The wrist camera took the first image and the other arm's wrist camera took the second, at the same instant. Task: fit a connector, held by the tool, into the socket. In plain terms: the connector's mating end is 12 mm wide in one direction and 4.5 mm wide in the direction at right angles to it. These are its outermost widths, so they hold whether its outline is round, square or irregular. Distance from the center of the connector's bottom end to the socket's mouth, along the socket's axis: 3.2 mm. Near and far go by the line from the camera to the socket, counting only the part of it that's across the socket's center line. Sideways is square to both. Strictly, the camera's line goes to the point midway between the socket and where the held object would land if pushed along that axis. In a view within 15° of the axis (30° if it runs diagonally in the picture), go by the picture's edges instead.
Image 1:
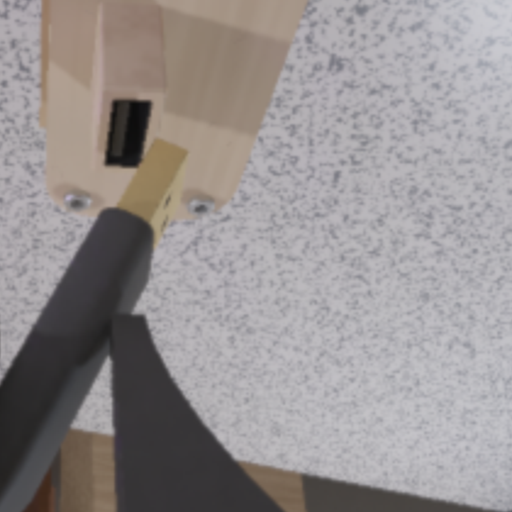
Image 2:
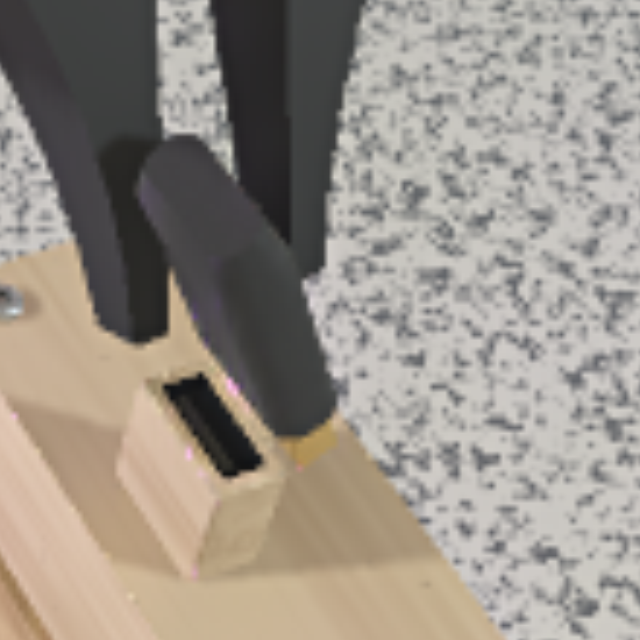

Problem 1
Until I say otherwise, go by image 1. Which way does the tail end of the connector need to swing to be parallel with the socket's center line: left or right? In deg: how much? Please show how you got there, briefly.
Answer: Leading end at (168, 171)
30 mm back along its center line: (58, 368)
If it were straight, that would be at (182, 387)
The difference has a component of 123.5 px left
At about 8.94 px/mm, that's 123.5 / 8.94 = 13.8 mm
Its tail end leans asin(13.8 / 30) = 27° that way, so its leading end points right
Final answer: right, 27°

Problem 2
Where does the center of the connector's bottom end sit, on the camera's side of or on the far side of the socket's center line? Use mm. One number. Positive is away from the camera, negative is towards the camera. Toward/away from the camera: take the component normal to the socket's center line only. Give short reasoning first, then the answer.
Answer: Image 1: leading end at (168, 171), socket at (127, 135)
Image 2: leading end at (284, 409), socket at (213, 425)
Let g be the gap along the axis, d the offset away from image 1's camera, and s the offset to the right in image 1
s ≈ 5.0 mm
In image 1 it looks 4.7 mm out along the axis: 0.74 g + 0.67 d - 0.02 s = 4.7
In image 2 it looks 3.5 mm out along the axis: 0.64 g - 0.45 d + 0.62 s = 3.5
Solving: g = 3.2 mm, d = 3.6 mm
Final answer: +3.6

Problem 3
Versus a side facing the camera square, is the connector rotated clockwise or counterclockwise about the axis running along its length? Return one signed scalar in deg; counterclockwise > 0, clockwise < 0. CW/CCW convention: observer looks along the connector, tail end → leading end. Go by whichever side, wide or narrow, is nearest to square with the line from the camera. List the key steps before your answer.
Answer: Across its leading end, its midline runs from (152, 165) to (184, 178)
Square to the camera, that would run from (153, 163) to (184, 180)
So it's rolled about 12° counterclockwise
Final answer: +12

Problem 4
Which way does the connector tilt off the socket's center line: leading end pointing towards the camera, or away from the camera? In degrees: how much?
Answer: towards, 2°

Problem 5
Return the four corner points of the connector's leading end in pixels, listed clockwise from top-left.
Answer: (156, 135), (190, 149), (180, 204), (149, 191)

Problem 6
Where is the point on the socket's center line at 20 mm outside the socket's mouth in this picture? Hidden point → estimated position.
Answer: (131, 269)

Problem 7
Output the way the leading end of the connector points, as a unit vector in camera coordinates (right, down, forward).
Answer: [0.46, -0.82, 0.35]

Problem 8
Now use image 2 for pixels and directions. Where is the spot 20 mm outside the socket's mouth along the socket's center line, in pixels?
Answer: (257, 290)

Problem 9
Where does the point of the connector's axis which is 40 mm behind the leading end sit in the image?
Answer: (221, 244)

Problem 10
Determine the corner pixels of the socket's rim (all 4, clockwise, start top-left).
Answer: (159, 386), (202, 371), (268, 465), (224, 481)

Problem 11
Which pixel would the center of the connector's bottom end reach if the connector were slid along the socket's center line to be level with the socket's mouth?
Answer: (277, 429)

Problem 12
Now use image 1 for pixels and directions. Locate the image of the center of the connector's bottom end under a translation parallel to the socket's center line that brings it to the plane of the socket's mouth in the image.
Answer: (167, 152)

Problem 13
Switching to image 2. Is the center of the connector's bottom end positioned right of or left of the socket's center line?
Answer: right

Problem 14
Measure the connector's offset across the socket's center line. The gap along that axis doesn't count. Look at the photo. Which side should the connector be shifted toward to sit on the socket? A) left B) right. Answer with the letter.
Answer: A
